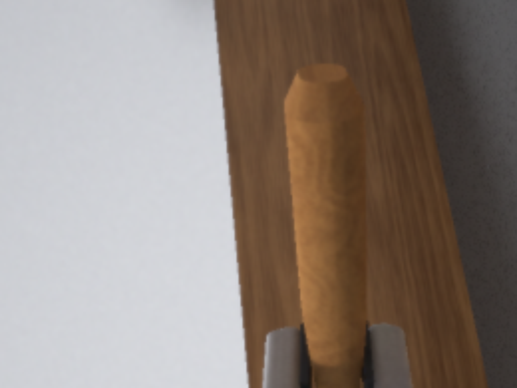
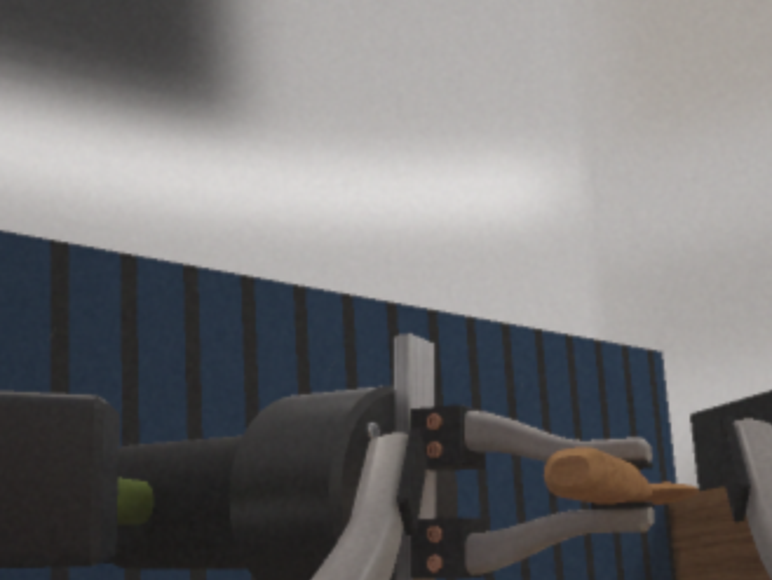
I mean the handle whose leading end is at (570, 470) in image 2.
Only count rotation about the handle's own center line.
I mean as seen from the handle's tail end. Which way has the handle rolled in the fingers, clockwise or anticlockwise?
Clockwise
